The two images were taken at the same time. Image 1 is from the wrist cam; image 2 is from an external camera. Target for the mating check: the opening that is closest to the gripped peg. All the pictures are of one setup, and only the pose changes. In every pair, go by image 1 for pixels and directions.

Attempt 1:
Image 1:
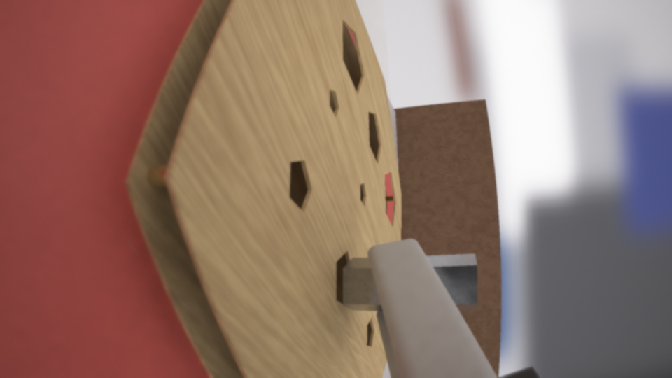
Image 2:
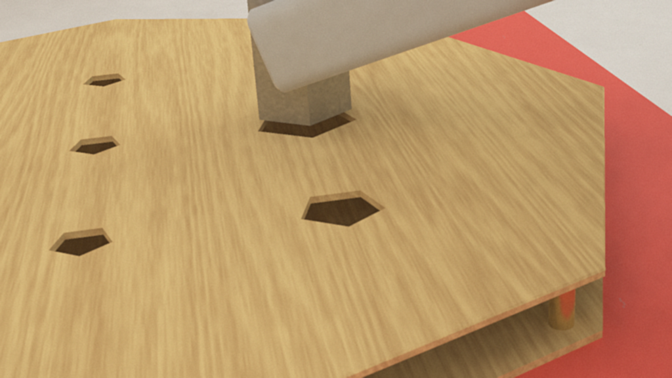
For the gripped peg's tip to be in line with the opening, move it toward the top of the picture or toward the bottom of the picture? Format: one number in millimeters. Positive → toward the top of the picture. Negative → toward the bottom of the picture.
2.3

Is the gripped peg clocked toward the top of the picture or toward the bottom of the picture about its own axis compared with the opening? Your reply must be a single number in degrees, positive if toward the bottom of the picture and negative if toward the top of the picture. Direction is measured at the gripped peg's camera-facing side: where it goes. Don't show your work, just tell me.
0

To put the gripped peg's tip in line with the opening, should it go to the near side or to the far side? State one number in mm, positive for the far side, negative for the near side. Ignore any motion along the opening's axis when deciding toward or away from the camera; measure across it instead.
-3.1

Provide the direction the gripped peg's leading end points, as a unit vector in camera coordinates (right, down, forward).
[-0.94, 0.07, 0.33]

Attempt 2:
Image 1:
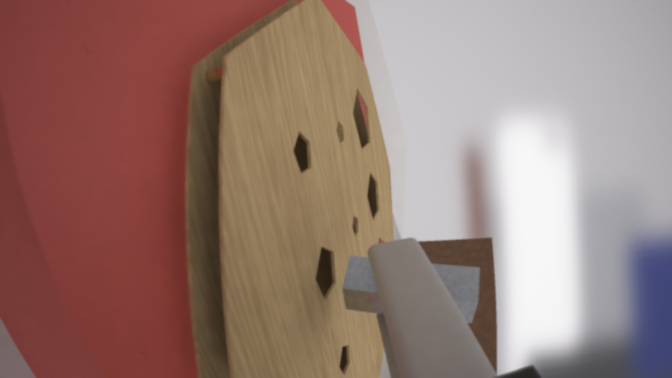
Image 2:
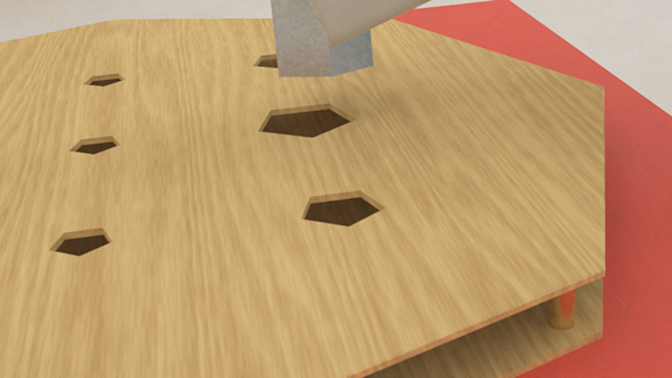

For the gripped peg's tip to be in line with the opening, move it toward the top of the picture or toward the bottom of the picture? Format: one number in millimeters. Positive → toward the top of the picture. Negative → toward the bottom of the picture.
3.8

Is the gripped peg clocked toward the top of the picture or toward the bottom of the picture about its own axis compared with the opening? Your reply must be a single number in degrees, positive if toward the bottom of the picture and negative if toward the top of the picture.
0

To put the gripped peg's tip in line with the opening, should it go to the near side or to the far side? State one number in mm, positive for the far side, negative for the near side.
5.1

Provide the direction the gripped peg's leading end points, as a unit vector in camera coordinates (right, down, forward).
[-0.96, -0.06, 0.28]

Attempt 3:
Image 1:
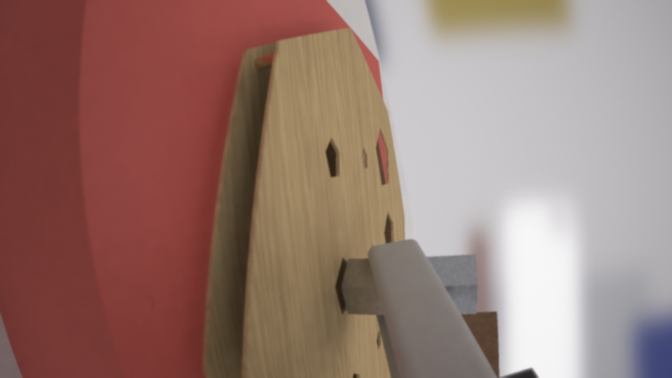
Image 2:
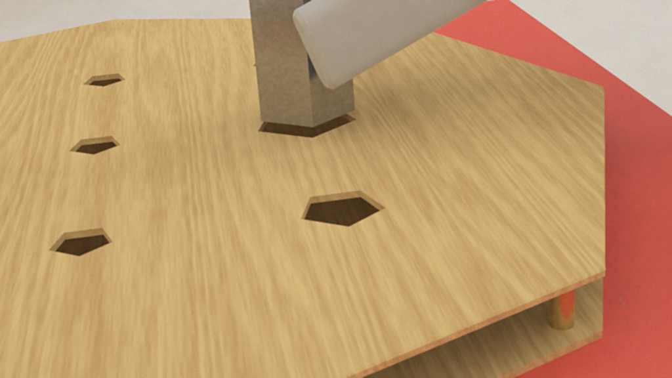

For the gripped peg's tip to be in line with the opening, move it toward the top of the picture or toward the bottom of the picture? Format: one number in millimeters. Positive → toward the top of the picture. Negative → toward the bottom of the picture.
0.1

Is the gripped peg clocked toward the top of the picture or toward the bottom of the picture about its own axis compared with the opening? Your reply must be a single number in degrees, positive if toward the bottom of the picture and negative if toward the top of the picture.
0

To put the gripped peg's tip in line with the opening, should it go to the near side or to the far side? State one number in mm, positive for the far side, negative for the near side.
0.4

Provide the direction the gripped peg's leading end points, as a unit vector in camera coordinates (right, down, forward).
[-0.94, 0.07, 0.33]

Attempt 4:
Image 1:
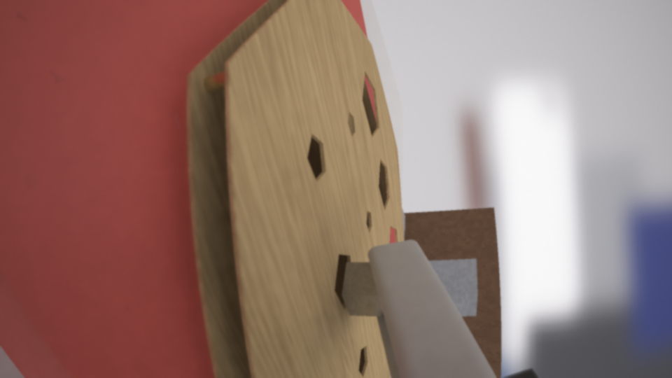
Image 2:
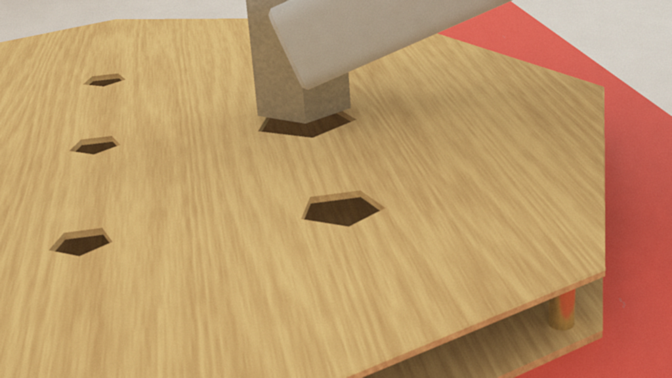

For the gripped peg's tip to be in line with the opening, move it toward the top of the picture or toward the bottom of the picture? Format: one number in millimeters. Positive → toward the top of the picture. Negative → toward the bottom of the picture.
3.5

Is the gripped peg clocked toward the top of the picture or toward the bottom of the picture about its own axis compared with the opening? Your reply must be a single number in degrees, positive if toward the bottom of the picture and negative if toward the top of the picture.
-6

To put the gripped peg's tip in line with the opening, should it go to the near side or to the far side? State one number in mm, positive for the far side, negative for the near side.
-2.3

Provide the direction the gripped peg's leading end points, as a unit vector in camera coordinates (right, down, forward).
[-0.94, 0.07, 0.33]

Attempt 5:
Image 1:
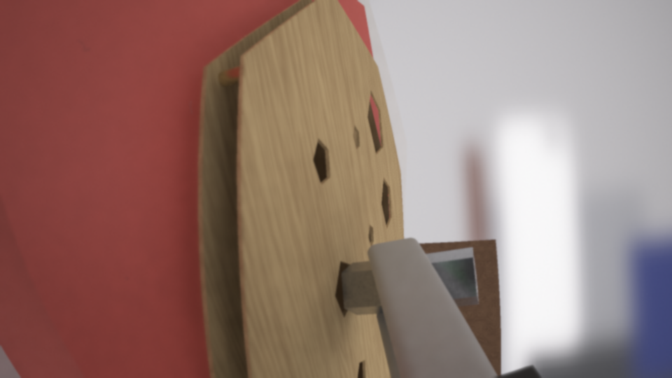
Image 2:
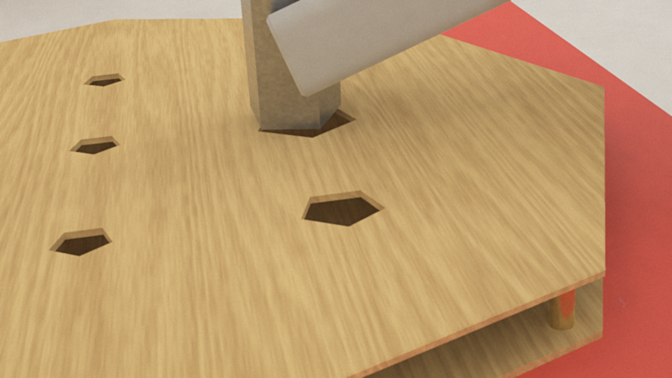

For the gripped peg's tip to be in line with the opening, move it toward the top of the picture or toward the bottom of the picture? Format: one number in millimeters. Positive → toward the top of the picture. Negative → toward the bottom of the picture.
0.8

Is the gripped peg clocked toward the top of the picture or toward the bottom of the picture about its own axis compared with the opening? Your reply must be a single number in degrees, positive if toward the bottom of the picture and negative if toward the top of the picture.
23

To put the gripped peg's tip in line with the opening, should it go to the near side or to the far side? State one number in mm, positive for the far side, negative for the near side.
-3.6

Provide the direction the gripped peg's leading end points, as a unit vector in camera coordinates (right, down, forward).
[-0.91, 0.17, 0.37]

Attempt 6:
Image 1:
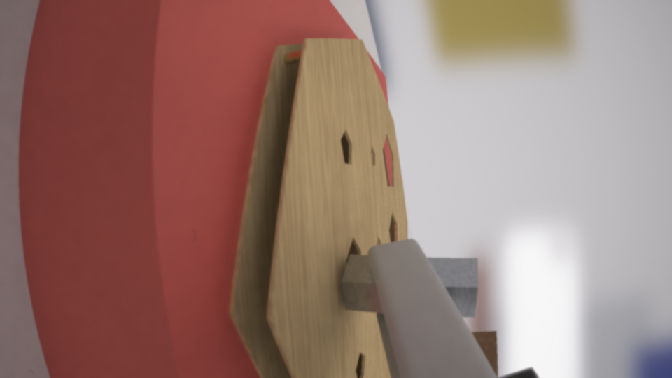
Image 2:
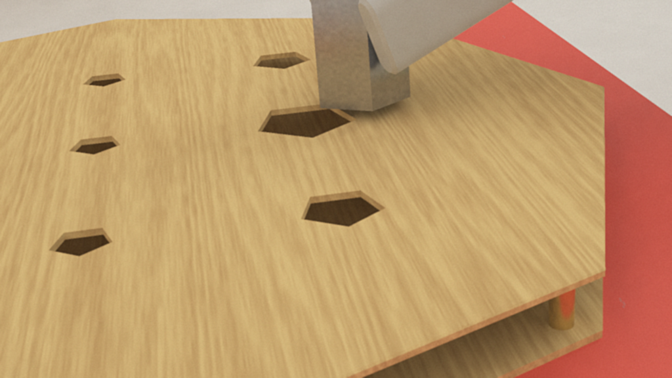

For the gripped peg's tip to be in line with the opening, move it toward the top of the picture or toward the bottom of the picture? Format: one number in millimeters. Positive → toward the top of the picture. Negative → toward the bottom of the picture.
8.7

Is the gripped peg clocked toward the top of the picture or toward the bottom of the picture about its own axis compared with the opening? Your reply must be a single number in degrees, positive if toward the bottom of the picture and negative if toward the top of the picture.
1

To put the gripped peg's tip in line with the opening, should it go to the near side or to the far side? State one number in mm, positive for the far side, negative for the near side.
15.2

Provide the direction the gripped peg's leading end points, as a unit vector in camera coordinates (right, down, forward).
[-0.94, 0.01, 0.33]
